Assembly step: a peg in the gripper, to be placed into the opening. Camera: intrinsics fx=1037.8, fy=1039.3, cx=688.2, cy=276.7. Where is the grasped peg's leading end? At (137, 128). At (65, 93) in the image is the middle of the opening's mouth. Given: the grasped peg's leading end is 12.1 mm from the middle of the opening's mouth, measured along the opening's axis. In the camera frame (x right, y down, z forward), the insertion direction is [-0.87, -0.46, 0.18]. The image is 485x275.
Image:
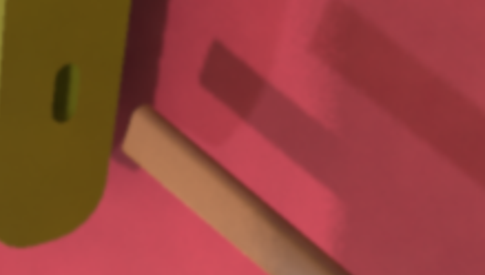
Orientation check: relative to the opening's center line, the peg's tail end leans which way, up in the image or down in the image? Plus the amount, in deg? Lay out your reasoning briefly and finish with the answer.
Tip at (137, 128)
30 mm back along its center line: (295, 261)
If it were straight, that would be at (309, 225)
The difference has a component of 39.0 px down in the image
At about 7.46 px/mm, that's 39.0 / 7.46 = 5.2 mm
Its tail end leans asin(5.2 / 30) = 10° that way, so its tip points up in the image
Answer: down, 10°
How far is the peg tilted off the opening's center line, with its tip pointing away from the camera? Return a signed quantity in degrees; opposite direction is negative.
-6
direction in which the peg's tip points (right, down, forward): [-0.78, -0.62, 0.10]
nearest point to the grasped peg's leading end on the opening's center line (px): (131, 130)
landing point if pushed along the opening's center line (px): (72, 92)
